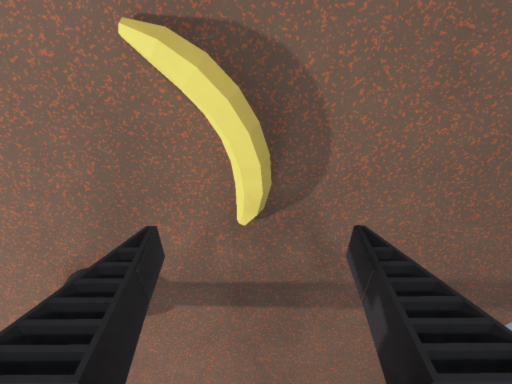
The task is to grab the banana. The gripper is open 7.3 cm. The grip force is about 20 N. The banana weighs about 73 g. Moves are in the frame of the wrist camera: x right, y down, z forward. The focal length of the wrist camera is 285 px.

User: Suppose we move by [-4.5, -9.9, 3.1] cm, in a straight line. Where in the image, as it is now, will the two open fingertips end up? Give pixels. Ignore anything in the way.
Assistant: [92, 32] and [239, 32]

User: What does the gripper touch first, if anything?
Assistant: Nothing
